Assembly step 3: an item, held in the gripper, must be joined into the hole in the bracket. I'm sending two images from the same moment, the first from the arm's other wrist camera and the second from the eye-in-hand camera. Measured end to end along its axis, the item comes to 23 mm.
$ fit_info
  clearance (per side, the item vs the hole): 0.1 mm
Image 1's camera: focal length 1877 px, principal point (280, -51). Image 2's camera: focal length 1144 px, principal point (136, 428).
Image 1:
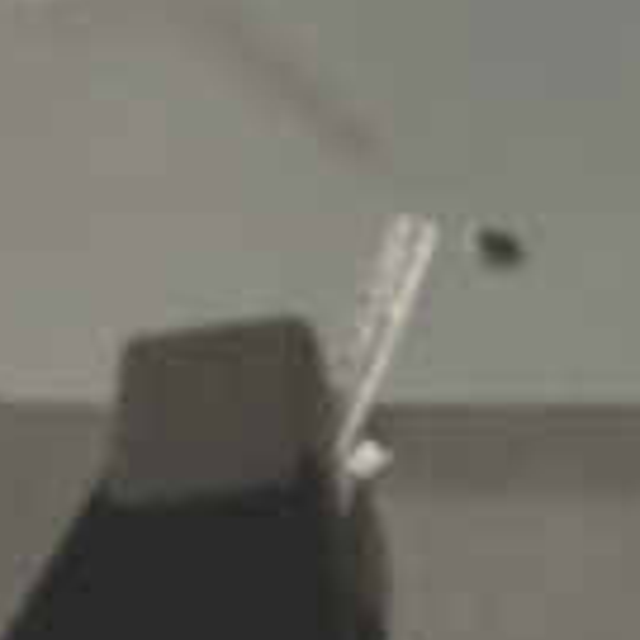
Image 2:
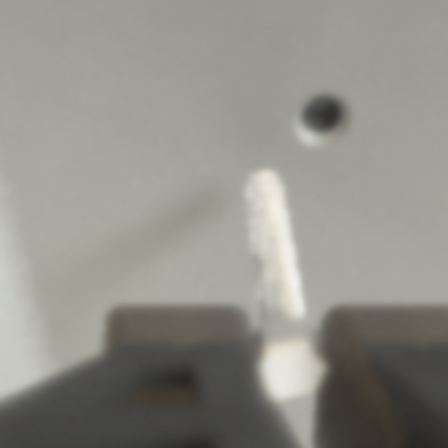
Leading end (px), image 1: (412, 229)
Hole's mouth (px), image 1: (494, 251)
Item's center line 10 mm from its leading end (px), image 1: (365, 343)
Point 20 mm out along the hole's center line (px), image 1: (407, 488)
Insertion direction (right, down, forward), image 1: [0.35, -0.64, 0.69]
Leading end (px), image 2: (263, 186)
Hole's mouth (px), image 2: (322, 120)
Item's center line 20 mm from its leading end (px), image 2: (287, 347)
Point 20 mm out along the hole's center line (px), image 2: (357, 271)
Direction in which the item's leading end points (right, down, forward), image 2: [0.00, -0.70, 0.71]
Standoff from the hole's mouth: 2.8 mm
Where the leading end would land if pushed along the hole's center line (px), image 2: (260, 167)
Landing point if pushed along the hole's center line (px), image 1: (425, 200)
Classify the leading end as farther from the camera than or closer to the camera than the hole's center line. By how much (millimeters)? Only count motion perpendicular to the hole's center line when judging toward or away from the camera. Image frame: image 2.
Farther, 3.1 mm
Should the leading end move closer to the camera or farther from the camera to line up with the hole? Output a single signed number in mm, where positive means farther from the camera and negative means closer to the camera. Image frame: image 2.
-3.1
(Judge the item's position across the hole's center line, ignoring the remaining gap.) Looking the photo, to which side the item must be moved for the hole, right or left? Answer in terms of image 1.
Right
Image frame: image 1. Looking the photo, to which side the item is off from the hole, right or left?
Left
